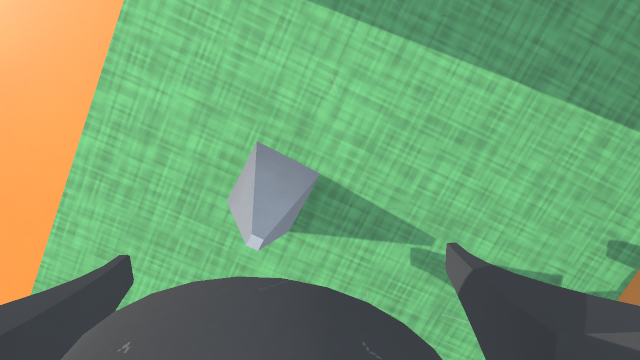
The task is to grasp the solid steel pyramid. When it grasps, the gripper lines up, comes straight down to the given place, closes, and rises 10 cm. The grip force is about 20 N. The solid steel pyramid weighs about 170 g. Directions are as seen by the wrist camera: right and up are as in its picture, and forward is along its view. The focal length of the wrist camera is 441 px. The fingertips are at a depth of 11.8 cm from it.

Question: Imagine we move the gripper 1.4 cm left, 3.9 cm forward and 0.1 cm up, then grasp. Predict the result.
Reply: It slips out as the fingers close.

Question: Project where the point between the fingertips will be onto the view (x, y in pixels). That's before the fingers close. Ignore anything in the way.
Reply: [257, 240]
